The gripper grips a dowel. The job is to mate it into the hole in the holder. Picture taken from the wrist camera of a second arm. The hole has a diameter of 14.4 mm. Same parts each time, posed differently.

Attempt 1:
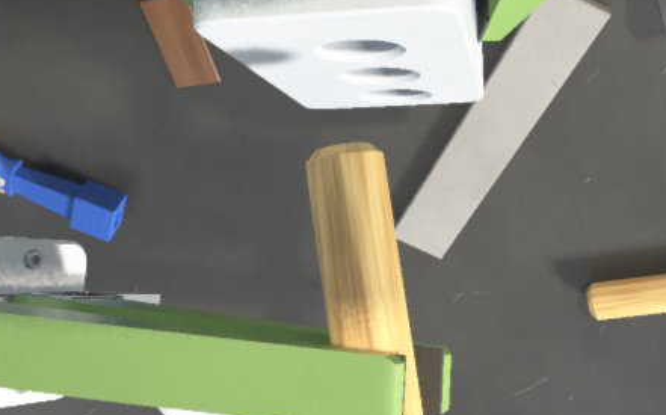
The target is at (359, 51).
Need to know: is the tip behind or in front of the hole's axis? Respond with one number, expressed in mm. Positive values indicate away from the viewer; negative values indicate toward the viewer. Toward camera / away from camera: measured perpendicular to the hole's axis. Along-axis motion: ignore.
-1

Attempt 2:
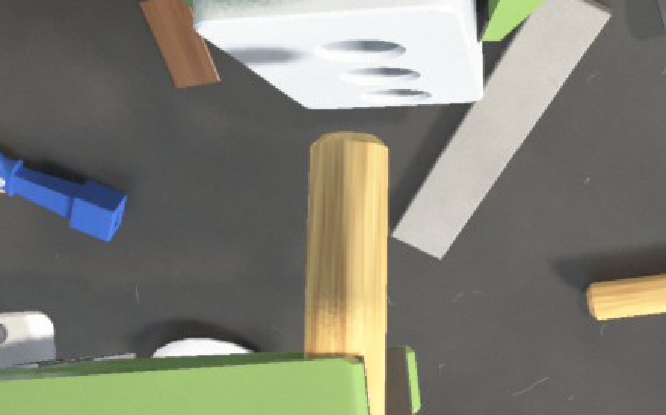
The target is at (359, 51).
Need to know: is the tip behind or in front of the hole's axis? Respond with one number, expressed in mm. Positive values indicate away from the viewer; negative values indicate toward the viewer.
-1

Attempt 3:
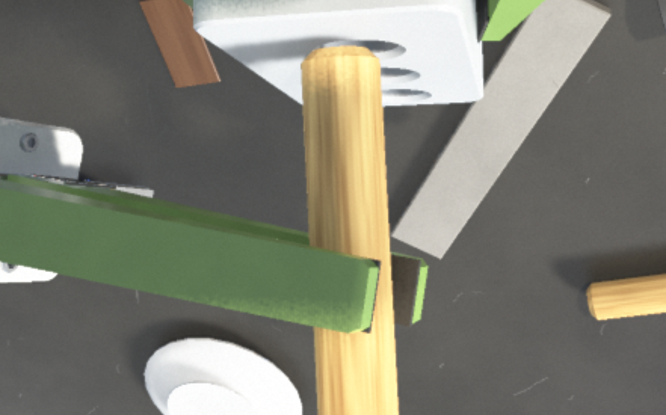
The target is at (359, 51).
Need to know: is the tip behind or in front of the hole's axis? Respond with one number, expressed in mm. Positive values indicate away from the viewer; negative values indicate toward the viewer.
-5

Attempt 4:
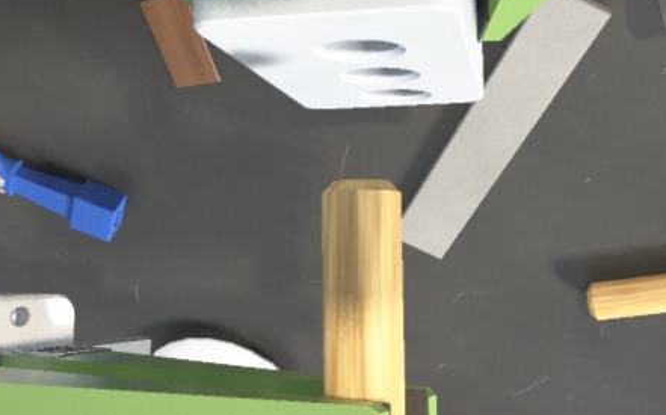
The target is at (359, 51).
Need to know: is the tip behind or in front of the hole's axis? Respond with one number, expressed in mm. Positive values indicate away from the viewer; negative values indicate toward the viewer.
0

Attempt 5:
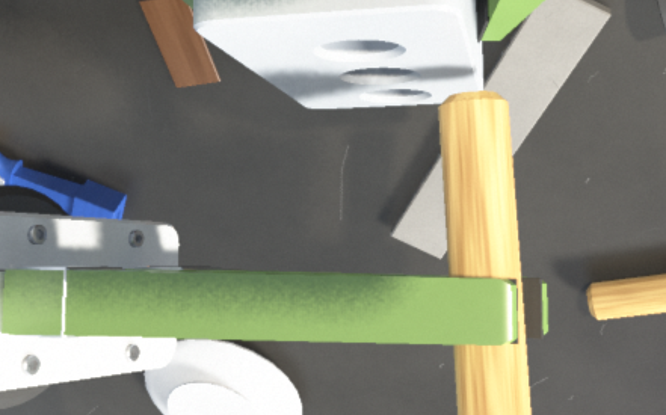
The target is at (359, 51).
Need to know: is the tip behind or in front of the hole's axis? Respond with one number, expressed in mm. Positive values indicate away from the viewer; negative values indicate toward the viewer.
+19

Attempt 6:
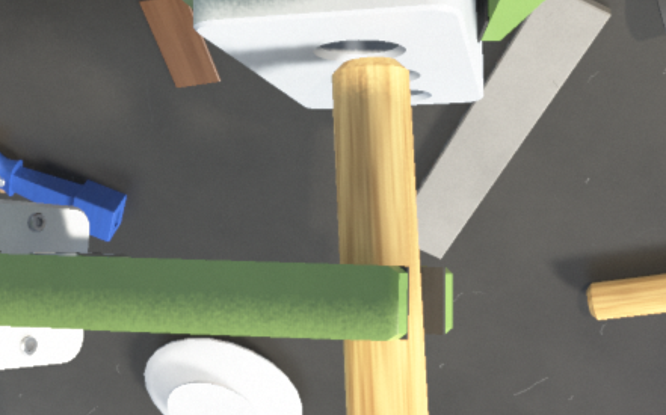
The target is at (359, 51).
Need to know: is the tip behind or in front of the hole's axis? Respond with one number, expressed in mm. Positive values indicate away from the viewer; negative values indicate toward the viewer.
-1
